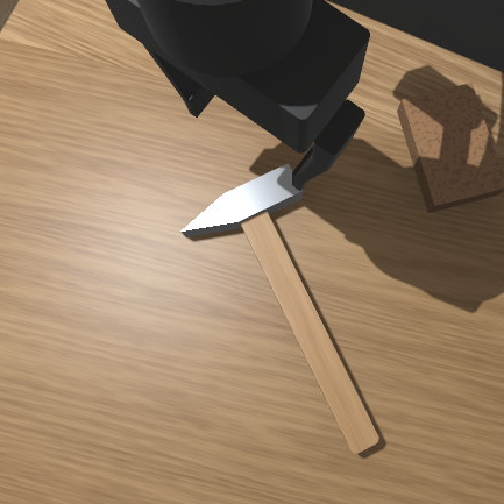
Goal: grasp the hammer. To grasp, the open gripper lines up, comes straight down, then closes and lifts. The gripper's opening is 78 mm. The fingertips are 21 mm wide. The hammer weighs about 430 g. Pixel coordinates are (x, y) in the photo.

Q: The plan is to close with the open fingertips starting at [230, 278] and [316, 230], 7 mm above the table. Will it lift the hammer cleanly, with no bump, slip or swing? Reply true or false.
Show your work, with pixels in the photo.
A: Way in: clear.
The fingers overlap it by 12 mm from their tips.
Width at the pads: 22 mm
Once gripped, the pads press on it head-on.
Weight: about 430 g
Center of mass: [257, 216], 32 mm horizontally from the middle of where it's gripped
The pads can hold that.
Answer: true
